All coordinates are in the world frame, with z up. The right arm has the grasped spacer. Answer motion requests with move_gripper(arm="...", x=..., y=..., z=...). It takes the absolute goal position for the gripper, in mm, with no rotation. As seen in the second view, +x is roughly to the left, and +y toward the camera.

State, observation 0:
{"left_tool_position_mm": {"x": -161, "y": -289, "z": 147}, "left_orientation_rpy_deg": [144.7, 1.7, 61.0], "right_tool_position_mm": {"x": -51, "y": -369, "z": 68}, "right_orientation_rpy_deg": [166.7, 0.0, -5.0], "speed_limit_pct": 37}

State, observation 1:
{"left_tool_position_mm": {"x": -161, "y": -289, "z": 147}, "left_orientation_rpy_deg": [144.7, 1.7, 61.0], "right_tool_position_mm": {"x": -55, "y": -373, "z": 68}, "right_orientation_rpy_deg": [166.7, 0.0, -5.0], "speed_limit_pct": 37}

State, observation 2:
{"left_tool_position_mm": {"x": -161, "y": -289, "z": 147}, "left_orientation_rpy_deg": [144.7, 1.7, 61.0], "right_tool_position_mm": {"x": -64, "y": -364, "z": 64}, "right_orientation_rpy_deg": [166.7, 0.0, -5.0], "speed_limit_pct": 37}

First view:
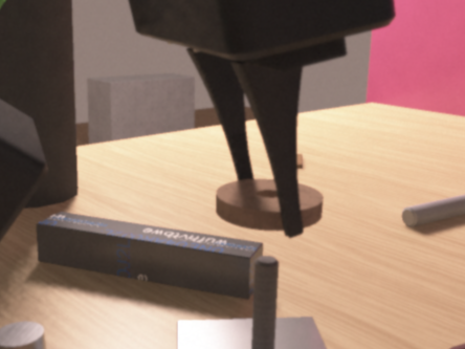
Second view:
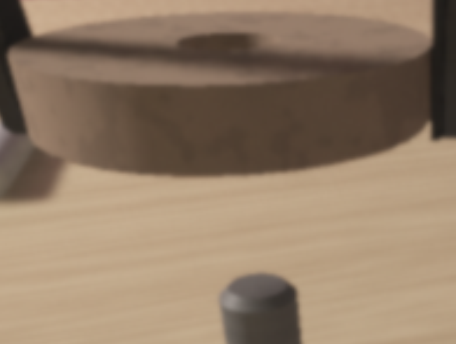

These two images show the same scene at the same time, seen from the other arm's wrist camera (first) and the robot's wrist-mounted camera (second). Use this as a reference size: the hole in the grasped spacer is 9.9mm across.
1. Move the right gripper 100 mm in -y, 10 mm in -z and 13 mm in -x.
move_gripper(arm="right", x=-77, y=-464, z=54)
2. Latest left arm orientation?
[144.7, 1.7, 61.0]
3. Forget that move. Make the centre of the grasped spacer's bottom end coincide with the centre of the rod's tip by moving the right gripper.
move_gripper(arm="right", x=-64, y=-364, z=45)
